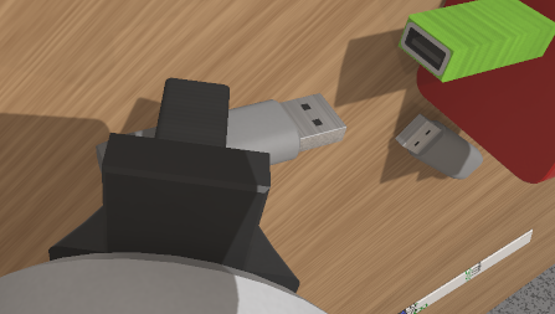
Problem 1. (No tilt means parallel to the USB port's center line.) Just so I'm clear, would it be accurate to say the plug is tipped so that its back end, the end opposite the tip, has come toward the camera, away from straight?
No

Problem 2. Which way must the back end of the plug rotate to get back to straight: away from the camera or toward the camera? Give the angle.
Toward the camera, 4°

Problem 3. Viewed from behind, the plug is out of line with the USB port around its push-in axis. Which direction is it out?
Clockwise

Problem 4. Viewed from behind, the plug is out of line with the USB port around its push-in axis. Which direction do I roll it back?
Counterclockwise

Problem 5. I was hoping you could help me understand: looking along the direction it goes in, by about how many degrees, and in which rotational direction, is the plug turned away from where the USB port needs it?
3° clockwise

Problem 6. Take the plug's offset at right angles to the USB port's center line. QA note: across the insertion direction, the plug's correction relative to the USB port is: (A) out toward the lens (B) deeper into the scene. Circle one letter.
A

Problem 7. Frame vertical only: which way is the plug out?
Toward the bottom

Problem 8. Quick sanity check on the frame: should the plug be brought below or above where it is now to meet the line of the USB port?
Above

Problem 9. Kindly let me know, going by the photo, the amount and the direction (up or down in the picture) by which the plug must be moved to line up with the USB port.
Up, 9.9 mm
